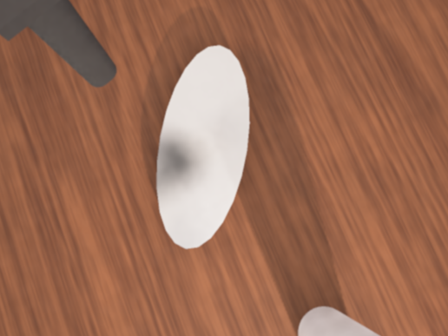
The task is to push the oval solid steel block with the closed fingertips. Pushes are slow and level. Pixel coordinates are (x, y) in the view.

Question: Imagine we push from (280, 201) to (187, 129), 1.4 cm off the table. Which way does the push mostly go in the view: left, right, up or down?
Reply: left

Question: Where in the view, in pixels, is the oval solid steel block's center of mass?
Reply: (203, 144)

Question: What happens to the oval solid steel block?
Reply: It slides along with almost no turn.
